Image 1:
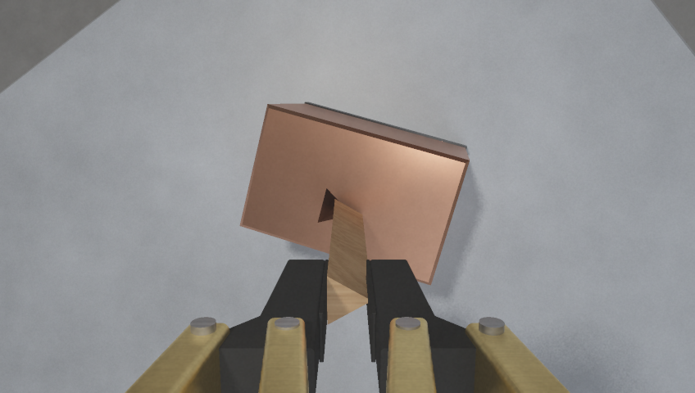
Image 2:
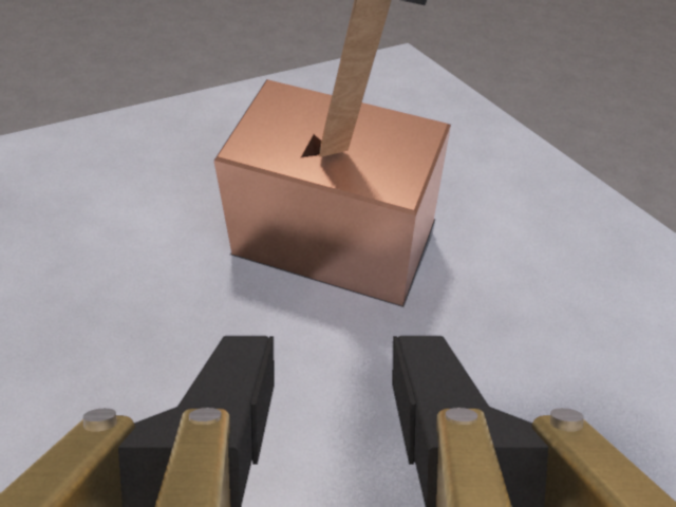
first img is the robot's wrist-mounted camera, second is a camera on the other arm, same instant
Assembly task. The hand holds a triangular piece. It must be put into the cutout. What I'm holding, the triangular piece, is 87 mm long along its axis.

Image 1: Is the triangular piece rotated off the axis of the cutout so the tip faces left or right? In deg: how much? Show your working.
Tip at (344, 214)
50 mm back along its center line: (343, 253)
If it were straight, that would be at (314, 246)
The difference has a component of 28.5 px right
At about 3.21 px/mm, that's 28.5 / 3.21 = 8.9 mm
Its back end leans asin(8.9 / 50) = 10° that way, so its tip points left
Final answer: Left, 10°

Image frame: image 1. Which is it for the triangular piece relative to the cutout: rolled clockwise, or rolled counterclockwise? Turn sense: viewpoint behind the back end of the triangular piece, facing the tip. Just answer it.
Counterclockwise

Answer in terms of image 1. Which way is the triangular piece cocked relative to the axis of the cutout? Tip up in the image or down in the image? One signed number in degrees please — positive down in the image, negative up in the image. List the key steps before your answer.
Tip at (344, 214)
50 mm back along its center line: (343, 253)
If it were straight, that would be at (314, 246)
The difference has a component of 6.7 px down in the image
At about 3.18 px/mm, that's 6.7 / 3.18 = 2.1 mm
Its back end leans asin(2.1 / 50) = 2° that way, so its tip points up in the image
Final answer: -2

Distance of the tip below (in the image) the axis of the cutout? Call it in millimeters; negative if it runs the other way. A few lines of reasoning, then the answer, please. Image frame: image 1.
Tip at (344, 214), cutout at (332, 208)
Gap along the axis ≈ 2.7 mm
Pushed straight in, it lands at (345, 213)
Its miss has a component of 4.1 px down in the image
Scale that way ≈ 2.46 px/mm
Offset = 4.1 / 2.46 = 1.7 mm
Final answer: 1.7
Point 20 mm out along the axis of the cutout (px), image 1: (320, 218)
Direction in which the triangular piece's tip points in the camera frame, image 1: [0.00, -0.21, 0.98]
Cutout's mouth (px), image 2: (316, 148)
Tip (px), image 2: (330, 147)
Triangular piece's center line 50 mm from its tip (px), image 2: (356, 45)
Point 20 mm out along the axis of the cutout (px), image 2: (315, 109)
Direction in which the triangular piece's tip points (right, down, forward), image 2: [-0.17, 0.54, 0.82]
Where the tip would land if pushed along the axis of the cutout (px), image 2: (330, 152)
